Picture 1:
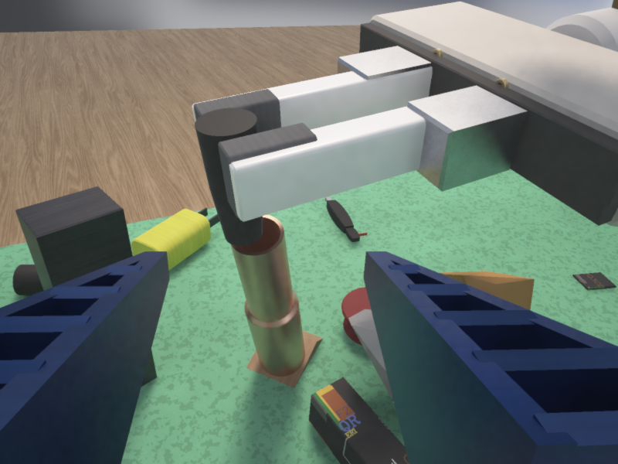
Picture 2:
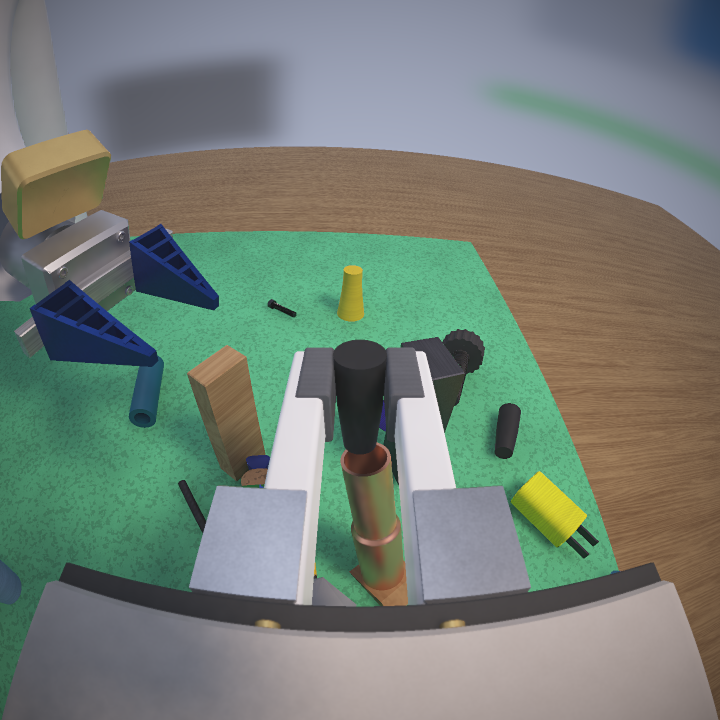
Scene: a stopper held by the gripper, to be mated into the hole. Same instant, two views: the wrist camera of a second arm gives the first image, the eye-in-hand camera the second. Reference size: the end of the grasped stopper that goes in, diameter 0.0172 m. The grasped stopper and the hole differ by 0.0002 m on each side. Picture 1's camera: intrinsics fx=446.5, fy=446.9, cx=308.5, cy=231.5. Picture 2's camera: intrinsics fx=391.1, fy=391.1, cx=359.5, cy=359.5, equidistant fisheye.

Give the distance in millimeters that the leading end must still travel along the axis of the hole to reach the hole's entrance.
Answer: 4.6 mm

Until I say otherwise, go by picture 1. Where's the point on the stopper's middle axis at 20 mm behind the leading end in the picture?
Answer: (236, 187)

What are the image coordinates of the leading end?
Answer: (243, 233)

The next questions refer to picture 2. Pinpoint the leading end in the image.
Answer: (359, 442)

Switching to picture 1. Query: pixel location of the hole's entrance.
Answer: (256, 234)

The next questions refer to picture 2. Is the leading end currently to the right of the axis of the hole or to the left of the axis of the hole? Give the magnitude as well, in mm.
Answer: Left, 1.2 mm

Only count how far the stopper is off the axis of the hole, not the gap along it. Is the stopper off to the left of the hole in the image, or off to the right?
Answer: It's off to the left.

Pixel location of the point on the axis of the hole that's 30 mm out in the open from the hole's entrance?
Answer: (356, 398)

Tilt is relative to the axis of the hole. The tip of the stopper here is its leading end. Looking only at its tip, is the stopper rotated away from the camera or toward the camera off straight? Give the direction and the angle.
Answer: Away from the camera, 5°

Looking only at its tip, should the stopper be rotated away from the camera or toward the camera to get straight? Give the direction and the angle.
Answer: Toward the camera, 5°

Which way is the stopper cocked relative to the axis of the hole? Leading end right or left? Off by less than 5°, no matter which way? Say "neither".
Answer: Left

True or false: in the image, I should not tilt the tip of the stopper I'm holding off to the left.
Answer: True

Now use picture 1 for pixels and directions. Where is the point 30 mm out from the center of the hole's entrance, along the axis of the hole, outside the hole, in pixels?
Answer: (243, 171)

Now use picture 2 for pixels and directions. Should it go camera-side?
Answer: Yes.

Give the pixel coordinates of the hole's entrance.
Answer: (365, 458)

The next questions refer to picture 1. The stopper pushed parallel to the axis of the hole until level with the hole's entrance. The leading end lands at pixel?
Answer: (245, 241)

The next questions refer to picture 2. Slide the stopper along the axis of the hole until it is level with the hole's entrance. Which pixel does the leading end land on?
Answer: (361, 450)

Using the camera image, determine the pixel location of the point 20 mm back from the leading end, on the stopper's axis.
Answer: (359, 405)

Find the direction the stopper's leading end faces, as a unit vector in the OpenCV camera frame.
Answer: [0.00, 0.82, 0.57]

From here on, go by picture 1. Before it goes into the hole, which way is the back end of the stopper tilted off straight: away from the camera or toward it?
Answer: The back end is tilted 7° away from the camera.
